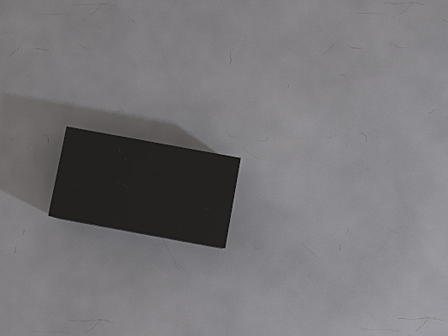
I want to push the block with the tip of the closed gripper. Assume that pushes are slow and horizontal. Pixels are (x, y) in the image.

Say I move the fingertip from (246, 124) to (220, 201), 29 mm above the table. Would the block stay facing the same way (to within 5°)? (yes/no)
no

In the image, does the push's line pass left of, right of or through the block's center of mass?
Right of it

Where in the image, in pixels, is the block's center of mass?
(146, 189)

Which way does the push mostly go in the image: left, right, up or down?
down
